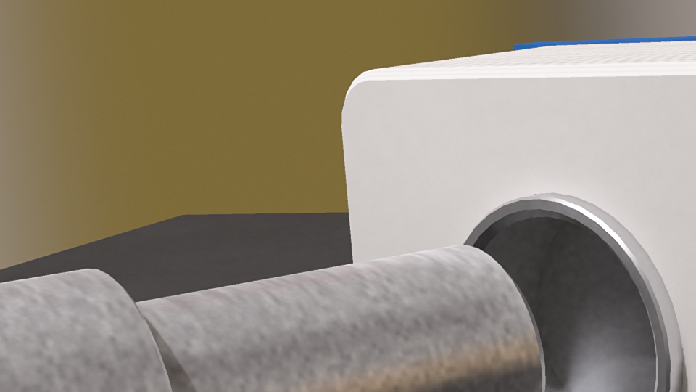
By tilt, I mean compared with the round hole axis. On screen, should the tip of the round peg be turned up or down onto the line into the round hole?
up
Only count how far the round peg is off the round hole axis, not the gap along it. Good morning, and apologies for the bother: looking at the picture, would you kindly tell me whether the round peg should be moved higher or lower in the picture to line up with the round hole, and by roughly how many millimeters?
Lower, by 1 mm
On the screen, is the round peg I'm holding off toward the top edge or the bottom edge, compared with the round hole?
top
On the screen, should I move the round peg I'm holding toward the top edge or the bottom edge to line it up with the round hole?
bottom
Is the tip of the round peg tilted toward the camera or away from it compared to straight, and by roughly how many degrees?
Toward the camera, 10.4°
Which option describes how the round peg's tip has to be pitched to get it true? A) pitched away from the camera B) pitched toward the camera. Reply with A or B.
A
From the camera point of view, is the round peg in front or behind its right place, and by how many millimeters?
Behind, 2 mm
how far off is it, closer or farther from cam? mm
farther, 2 mm
